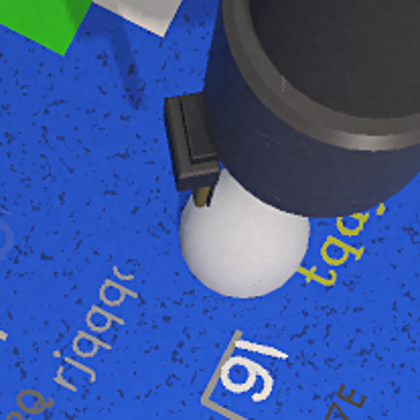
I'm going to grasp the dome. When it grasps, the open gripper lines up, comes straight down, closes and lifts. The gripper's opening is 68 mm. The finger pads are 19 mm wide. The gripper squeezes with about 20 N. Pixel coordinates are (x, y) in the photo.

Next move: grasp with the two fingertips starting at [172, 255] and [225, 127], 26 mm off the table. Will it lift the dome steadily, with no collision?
No.
